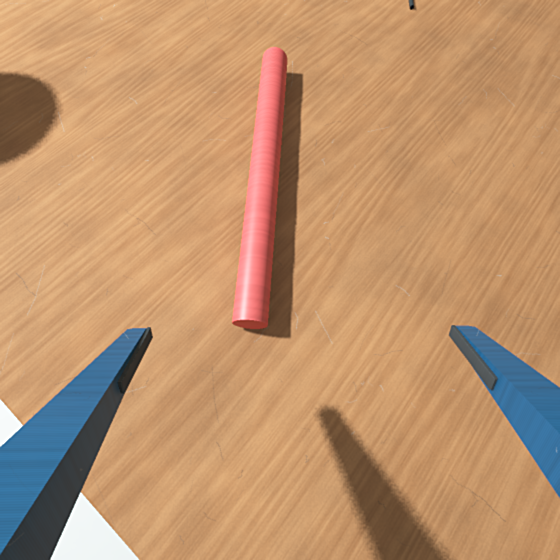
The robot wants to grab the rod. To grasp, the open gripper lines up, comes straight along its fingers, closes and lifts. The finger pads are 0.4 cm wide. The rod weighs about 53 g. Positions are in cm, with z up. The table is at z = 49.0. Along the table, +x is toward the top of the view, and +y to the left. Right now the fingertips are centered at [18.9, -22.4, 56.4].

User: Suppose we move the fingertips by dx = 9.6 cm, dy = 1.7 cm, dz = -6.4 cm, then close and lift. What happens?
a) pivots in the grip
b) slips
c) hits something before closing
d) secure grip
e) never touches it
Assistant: d

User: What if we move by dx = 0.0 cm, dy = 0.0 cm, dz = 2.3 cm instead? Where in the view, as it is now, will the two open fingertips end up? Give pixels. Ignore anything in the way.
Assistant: [125, 312] and [488, 310]

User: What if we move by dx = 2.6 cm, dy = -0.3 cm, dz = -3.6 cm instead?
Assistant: [193, 294] and [409, 293]
